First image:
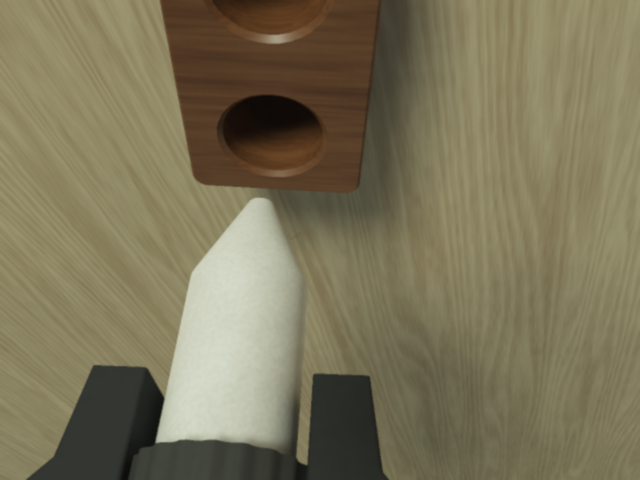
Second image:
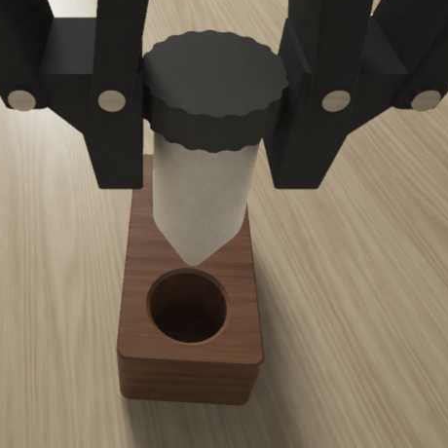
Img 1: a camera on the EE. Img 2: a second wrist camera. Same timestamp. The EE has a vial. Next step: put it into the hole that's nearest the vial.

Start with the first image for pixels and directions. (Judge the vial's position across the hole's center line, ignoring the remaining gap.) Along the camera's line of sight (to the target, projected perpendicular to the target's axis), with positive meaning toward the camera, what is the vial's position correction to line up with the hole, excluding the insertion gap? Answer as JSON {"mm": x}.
{"mm": -2}
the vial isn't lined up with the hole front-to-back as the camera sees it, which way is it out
forward, toward the camera
